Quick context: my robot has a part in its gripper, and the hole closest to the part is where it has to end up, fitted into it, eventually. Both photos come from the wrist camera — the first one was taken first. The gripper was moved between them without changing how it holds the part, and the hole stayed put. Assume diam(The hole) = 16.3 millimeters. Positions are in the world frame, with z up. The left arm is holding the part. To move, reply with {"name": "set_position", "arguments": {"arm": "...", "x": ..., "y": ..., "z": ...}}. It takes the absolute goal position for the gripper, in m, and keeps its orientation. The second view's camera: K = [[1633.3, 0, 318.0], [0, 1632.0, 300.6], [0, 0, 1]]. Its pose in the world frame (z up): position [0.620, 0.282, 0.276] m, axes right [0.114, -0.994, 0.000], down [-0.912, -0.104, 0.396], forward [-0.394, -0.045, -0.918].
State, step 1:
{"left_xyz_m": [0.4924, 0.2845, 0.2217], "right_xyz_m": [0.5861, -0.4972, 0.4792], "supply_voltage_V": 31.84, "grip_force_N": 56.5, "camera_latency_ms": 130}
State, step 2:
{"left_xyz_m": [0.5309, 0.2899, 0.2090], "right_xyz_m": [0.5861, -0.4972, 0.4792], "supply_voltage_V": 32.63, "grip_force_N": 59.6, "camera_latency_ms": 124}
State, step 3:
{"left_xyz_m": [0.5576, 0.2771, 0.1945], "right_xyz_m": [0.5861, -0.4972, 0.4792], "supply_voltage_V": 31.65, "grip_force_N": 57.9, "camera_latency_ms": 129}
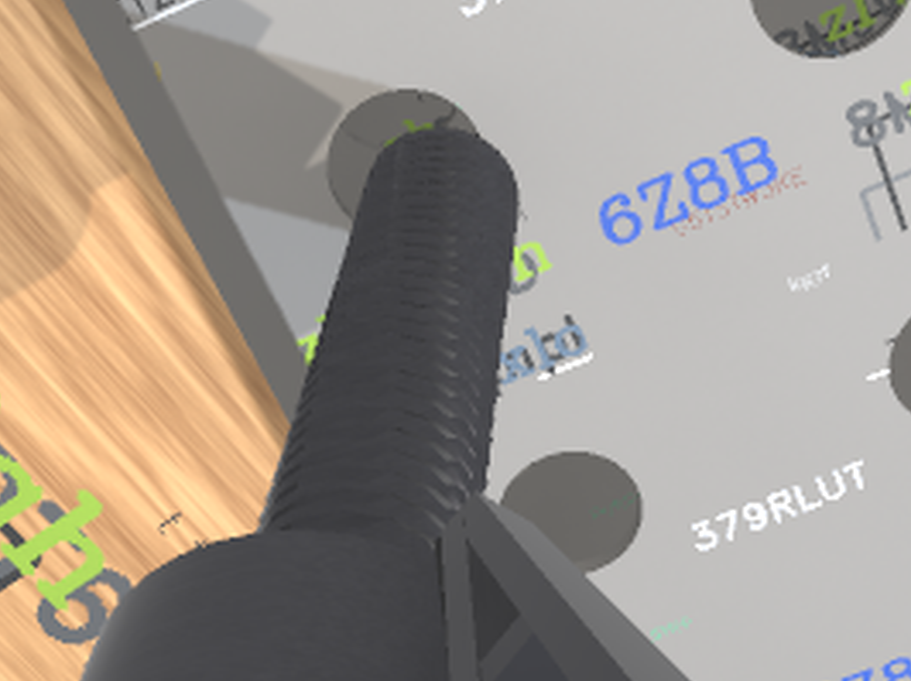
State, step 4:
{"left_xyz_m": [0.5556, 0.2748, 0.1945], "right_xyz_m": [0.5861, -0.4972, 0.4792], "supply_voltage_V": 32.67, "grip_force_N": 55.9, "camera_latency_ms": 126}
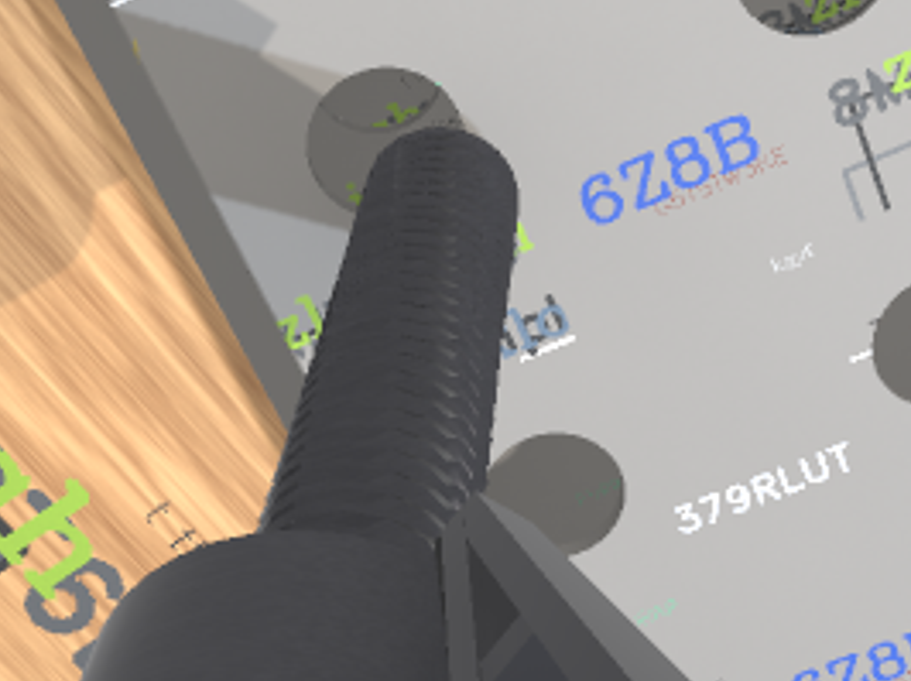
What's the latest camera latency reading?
126 ms
